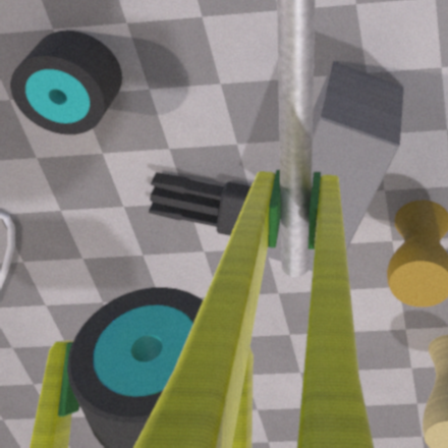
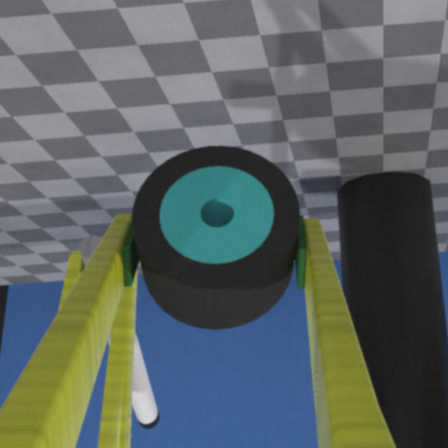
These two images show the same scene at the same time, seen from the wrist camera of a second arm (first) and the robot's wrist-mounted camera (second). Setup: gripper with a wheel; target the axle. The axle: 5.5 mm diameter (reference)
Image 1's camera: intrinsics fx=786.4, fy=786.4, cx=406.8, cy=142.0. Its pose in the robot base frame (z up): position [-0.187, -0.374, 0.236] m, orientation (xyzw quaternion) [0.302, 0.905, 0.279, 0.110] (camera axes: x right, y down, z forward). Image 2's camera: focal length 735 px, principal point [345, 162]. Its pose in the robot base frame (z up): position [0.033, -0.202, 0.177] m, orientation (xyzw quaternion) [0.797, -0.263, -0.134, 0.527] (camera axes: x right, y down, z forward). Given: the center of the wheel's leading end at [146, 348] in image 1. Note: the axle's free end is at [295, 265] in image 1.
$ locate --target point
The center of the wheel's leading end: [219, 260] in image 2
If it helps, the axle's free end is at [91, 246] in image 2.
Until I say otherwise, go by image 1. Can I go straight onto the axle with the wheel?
Not yet. Tilt the wheel's tail end 2° left and 2° toward the camera, pivoting on its leading end. Move the wheel 30.2 mm right and 2.4 mm away from the camera. Then guide it straight on.
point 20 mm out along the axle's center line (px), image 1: [295, 324]
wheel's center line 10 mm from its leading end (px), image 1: [154, 373]
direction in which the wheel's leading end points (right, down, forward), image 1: [0.07, -0.70, -0.71]
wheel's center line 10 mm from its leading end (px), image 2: [218, 236]
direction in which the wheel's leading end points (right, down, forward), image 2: [-0.12, 0.57, 0.81]
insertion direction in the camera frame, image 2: [-0.15, 0.52, 0.84]
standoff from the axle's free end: 16.5 mm
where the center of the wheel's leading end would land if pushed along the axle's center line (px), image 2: [219, 290]
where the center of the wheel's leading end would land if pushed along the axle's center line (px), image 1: [135, 298]
